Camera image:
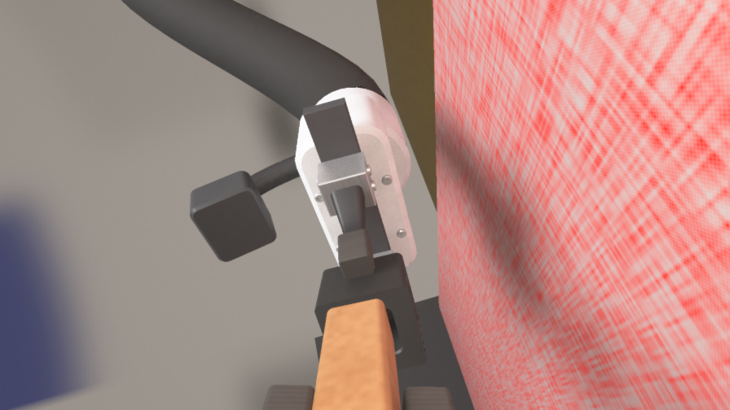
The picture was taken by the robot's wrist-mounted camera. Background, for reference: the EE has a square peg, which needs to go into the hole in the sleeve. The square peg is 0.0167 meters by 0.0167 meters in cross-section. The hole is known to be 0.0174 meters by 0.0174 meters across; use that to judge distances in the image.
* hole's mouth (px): (371,335)
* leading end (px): (360,328)
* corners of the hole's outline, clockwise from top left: (339,320), (390,308), (403,351), (354,361)
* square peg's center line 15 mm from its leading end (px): (360,363)
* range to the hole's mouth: 14.2 cm
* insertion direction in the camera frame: [0.01, -0.32, 0.95]
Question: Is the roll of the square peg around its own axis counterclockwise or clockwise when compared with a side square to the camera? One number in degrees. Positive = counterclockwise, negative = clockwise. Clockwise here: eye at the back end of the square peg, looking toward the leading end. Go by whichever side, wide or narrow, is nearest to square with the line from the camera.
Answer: 15
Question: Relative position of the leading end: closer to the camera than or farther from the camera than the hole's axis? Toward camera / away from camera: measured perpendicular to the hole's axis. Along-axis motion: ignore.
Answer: closer
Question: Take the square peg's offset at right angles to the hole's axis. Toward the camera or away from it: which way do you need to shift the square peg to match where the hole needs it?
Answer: Away
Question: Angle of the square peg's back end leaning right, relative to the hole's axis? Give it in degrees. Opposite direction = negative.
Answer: 1
